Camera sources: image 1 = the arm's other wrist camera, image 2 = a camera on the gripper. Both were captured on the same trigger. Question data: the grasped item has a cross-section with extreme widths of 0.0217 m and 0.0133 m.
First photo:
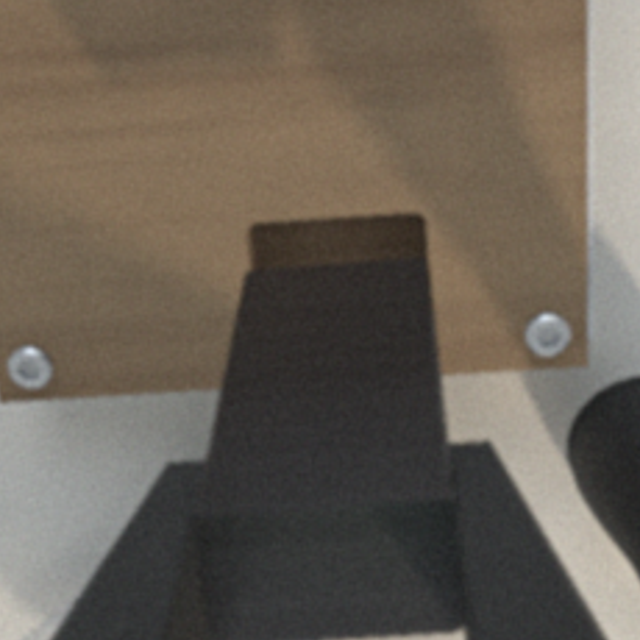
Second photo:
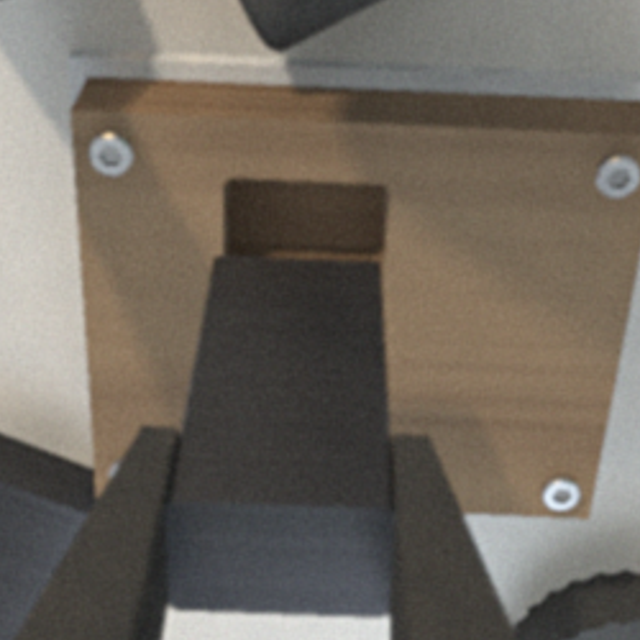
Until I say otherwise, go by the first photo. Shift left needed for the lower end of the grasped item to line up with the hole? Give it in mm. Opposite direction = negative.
0.3
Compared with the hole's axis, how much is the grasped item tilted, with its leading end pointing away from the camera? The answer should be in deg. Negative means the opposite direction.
0
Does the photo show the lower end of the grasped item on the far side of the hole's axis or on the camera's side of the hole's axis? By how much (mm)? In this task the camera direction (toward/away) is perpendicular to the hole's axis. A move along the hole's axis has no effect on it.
camera's side, 2.0 mm
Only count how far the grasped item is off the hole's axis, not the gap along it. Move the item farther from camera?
Yes
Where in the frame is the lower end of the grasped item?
(340, 316)
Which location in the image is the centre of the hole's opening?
(339, 271)
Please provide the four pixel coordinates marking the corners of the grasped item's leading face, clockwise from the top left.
(242, 270), (429, 256), (435, 360), (255, 373)
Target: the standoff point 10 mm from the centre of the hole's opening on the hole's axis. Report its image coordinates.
(338, 301)
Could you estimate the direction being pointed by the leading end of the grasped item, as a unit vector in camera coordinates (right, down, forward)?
[0.01, -0.44, 0.90]
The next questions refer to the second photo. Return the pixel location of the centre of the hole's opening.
(304, 231)
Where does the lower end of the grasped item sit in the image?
(296, 305)
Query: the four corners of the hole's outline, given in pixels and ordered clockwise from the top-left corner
(222, 177), (391, 184), (383, 283), (222, 276)
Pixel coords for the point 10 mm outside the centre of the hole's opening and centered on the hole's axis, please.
(303, 261)
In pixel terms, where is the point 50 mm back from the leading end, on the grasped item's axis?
(281, 531)
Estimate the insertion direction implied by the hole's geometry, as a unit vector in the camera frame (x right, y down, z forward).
[0.02, -0.58, 0.82]
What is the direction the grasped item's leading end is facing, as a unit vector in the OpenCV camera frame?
[0.02, -0.58, 0.82]
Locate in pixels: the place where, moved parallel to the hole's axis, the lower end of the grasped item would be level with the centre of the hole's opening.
(300, 244)
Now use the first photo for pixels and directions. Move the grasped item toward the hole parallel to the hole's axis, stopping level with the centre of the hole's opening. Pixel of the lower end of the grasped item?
(343, 257)
